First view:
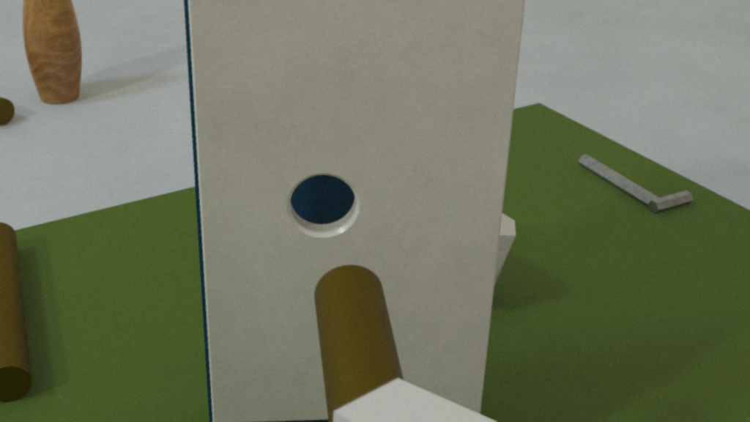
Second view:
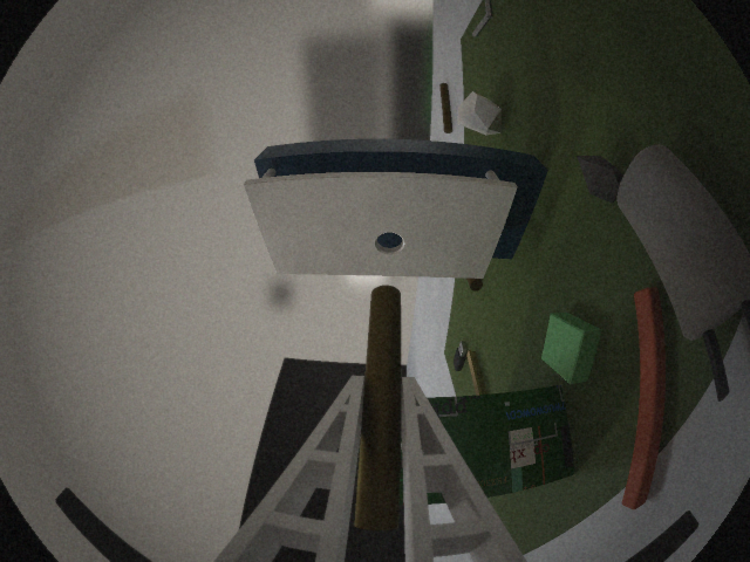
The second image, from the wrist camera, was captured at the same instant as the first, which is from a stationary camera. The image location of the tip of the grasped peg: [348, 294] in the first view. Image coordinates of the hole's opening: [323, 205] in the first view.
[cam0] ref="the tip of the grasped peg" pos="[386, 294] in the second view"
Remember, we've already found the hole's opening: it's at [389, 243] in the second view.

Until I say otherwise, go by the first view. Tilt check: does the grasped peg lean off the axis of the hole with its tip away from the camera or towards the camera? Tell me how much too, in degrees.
0.0 deg

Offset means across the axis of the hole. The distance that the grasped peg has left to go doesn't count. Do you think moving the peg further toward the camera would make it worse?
Yes

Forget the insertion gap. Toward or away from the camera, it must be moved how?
Away from the camera

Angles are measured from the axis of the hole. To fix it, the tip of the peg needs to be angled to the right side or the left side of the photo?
It needs to be angled to the right side.

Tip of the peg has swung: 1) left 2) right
1

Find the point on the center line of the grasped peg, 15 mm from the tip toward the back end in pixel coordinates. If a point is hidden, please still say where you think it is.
[357, 346]

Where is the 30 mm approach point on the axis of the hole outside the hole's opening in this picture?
[329, 287]

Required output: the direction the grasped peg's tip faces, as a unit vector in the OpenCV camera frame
[-0.12, -0.48, 0.87]

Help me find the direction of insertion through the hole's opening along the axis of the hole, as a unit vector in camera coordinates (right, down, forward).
[-0.08, -0.48, 0.87]

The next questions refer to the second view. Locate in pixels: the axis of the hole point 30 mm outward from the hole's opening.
[389, 291]

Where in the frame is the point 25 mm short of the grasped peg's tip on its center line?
[384, 351]

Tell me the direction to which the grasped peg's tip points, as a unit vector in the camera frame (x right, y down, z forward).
[0.05, -0.74, 0.67]

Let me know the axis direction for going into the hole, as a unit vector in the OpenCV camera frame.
[0.04, -0.76, 0.65]

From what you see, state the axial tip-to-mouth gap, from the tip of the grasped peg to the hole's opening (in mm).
34.2

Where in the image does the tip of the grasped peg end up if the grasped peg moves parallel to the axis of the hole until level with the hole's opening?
[387, 238]

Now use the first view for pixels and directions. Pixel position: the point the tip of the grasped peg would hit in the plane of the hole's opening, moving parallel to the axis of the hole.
[338, 200]

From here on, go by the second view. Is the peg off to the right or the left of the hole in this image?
The left
